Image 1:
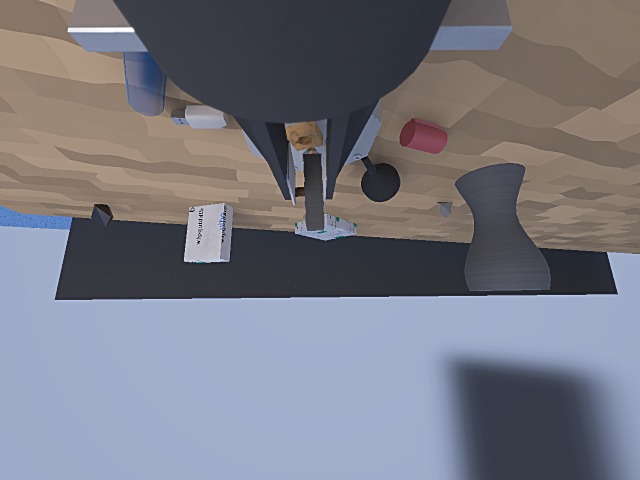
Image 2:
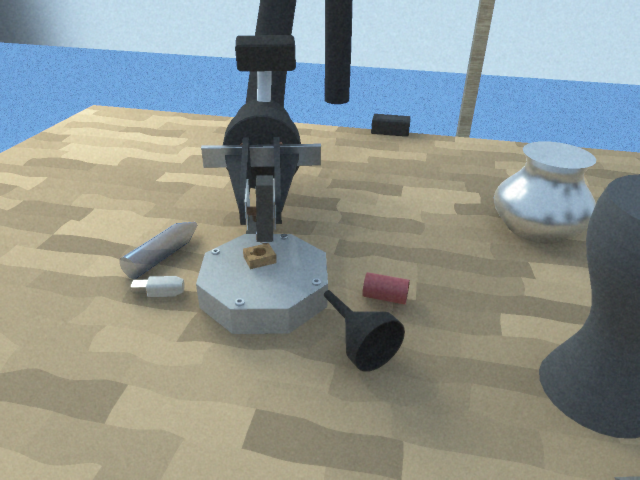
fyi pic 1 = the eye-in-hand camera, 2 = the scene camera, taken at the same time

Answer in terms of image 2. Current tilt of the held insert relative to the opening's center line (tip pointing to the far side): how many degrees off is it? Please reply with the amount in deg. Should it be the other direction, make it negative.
7
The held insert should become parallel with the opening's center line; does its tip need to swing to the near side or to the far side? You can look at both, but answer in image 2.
near side
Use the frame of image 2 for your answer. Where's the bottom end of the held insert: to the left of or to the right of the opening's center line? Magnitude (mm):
right, 4.8 mm
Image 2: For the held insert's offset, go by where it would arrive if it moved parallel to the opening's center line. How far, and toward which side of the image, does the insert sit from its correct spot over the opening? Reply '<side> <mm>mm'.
right 4.8mm
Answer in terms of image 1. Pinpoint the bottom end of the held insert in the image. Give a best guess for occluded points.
(311, 148)
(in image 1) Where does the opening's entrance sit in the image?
(305, 141)
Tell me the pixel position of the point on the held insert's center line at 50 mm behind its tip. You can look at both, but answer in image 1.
(315, 220)
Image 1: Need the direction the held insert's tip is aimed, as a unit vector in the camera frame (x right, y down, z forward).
[-0.05, -0.99, 0.11]
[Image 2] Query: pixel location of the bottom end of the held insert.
(265, 242)
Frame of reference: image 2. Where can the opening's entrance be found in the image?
(259, 251)
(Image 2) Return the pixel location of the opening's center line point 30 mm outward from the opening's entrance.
(257, 218)
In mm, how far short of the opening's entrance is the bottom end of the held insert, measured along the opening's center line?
6.8 mm
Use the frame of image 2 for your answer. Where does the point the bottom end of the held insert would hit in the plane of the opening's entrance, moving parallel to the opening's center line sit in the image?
(265, 250)
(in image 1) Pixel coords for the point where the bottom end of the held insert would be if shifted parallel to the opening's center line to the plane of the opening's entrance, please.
(311, 139)
